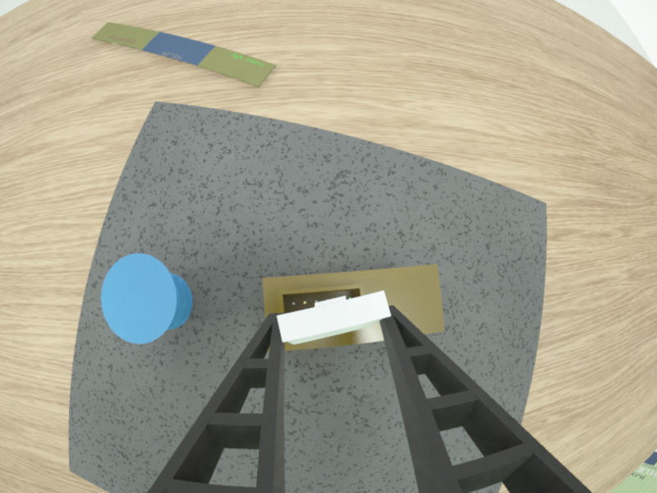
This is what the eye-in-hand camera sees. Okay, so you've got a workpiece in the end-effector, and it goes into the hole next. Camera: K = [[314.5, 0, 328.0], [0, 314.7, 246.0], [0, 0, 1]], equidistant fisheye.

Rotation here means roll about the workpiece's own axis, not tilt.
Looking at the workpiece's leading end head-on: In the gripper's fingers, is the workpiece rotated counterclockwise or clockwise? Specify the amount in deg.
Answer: clockwise, 10°

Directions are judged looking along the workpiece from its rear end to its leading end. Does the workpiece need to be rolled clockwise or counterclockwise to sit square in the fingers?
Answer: clockwise
